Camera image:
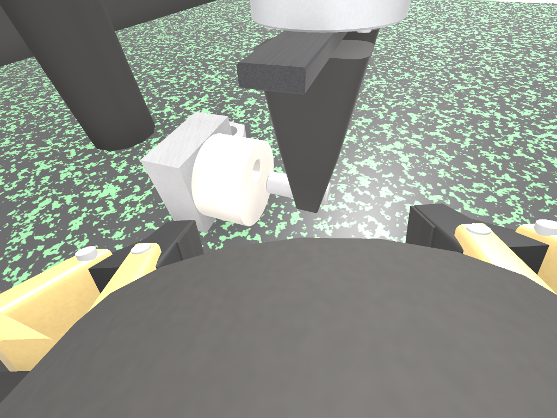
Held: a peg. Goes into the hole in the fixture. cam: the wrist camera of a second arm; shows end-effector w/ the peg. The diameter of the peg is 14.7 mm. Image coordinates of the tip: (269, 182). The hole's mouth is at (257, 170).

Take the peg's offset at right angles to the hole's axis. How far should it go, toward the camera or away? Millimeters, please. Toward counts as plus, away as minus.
-7 mm

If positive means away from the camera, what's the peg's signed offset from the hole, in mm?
-7 mm
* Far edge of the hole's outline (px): (260, 171)
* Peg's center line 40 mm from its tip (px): (328, 194)
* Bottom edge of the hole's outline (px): (255, 180)
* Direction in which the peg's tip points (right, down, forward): [-0.94, -0.22, 0.26]
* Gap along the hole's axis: 13 mm
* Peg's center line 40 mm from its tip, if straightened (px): (328, 194)
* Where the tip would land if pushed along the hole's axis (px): (251, 178)
